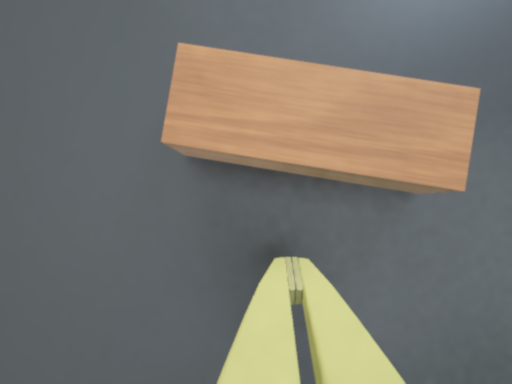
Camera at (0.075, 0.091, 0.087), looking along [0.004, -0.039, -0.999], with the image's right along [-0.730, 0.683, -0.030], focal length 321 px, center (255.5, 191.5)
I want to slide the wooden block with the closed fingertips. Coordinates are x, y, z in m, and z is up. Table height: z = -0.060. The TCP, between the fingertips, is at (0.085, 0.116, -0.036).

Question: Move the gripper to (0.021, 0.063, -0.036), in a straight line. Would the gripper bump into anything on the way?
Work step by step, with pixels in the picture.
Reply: Path of the gripper's tip: (290, 263) to (318, 51)
Height above the table: 0.024 m to 0.024 m
After 0.034 m, a finger hits the wooden block at (319, 169).
Answer: Yes.
